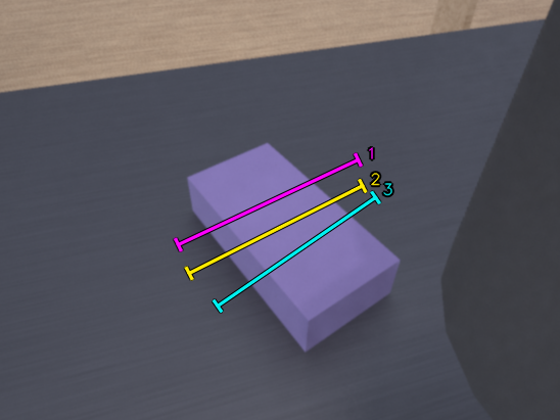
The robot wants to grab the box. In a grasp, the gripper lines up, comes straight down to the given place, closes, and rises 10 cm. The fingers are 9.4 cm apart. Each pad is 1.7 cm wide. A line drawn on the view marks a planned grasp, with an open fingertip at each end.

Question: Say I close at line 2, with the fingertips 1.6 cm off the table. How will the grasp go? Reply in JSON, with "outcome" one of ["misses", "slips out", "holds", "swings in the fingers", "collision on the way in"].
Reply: {"outcome": "holds"}
